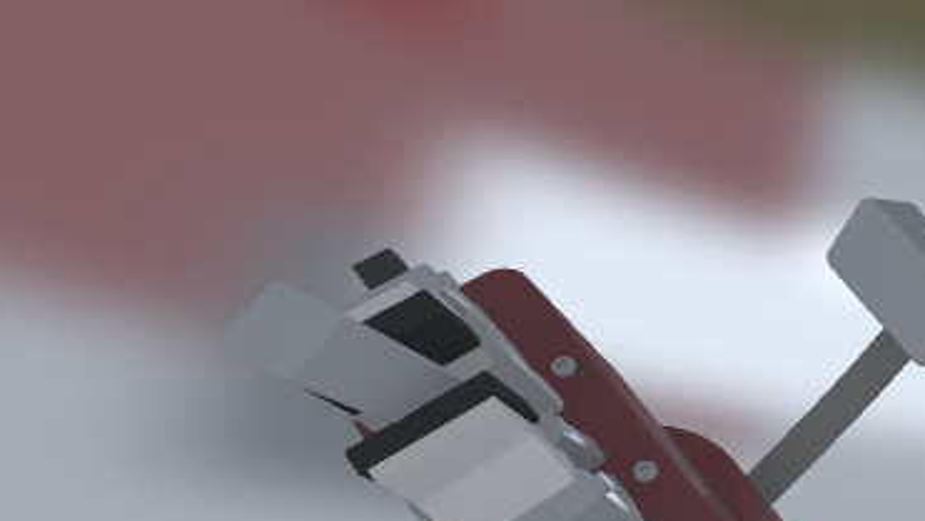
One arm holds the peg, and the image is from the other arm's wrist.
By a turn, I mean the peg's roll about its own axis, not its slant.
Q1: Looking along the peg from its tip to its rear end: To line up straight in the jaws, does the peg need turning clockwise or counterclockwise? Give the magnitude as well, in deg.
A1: 22° clockwise
